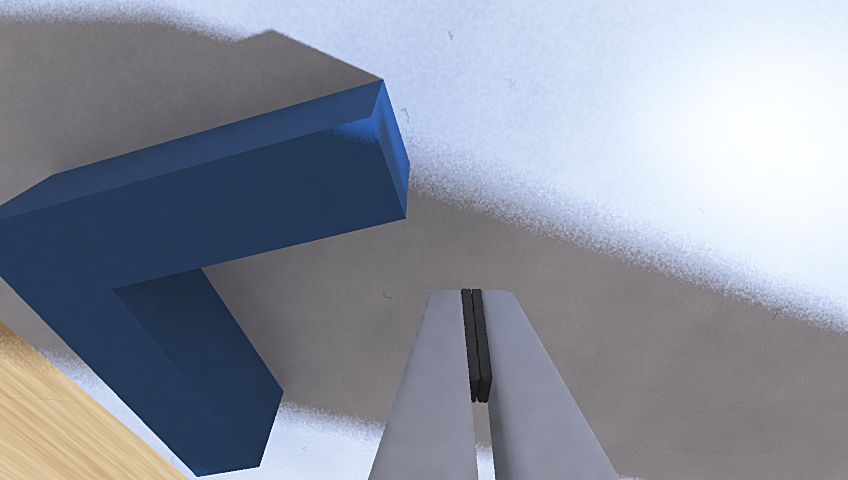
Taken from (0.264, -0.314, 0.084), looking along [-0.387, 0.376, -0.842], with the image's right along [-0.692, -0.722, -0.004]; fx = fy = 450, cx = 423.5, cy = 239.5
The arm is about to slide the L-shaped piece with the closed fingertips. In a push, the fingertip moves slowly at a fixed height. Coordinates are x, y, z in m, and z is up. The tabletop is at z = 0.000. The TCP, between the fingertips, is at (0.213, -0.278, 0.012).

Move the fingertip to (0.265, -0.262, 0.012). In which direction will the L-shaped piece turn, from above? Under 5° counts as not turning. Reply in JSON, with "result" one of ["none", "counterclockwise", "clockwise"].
{"result": "counterclockwise"}
